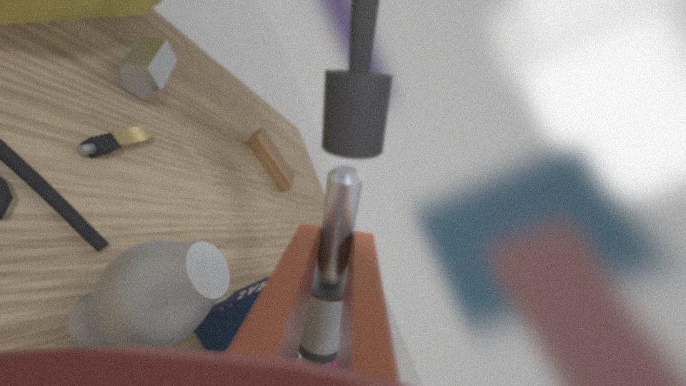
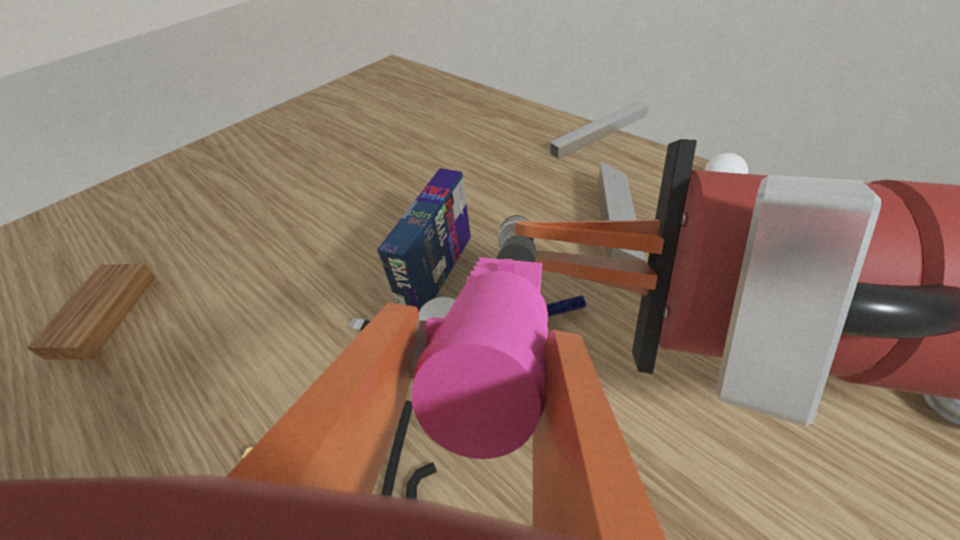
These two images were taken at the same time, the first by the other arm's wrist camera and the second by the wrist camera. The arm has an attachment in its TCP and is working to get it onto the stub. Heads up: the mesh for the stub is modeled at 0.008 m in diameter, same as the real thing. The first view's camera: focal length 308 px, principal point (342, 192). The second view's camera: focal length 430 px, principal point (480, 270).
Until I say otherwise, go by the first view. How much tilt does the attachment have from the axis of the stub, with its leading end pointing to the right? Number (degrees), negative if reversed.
4
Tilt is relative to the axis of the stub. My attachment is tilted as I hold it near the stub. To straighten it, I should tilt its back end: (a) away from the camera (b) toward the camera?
b
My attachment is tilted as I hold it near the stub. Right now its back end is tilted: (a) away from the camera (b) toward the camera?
a
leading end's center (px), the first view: (351, 149)
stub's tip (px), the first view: (346, 170)
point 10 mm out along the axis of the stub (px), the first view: (353, 126)
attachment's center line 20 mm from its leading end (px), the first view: (361, 43)
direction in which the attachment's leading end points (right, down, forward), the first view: [-0.07, 0.90, 0.42]
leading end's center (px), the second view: (518, 252)
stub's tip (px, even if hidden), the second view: (514, 251)
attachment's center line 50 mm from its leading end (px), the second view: (504, 300)
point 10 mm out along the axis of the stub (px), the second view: (514, 256)
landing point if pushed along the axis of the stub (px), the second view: (518, 250)
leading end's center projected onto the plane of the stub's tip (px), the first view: (348, 173)
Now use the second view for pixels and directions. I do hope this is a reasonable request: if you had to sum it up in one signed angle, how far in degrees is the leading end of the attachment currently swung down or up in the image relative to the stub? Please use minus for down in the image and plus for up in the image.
+3°
